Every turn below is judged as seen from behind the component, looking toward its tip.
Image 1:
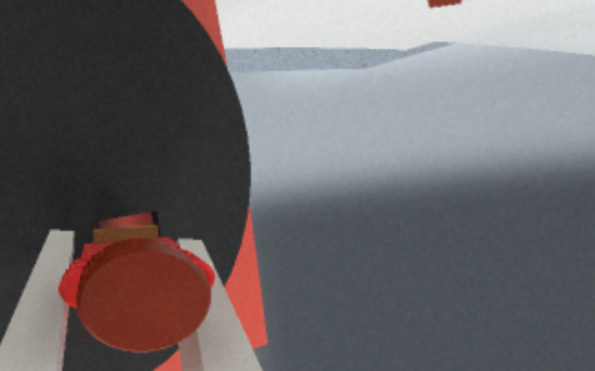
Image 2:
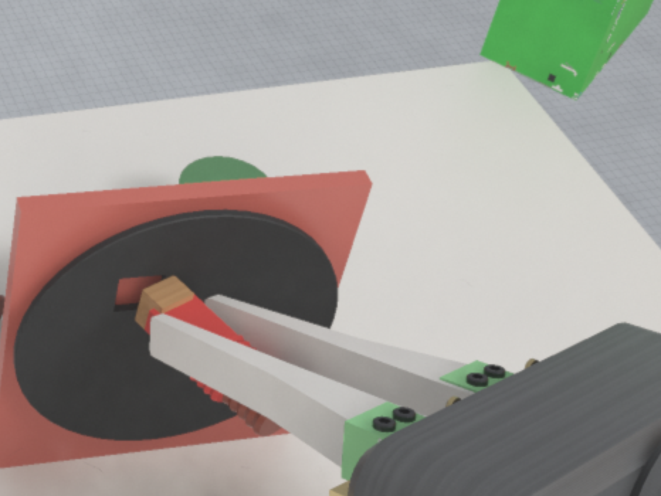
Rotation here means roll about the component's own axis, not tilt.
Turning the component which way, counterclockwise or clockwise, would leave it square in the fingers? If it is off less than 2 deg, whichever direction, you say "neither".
Clockwise

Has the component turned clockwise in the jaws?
No

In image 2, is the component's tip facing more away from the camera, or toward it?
Away
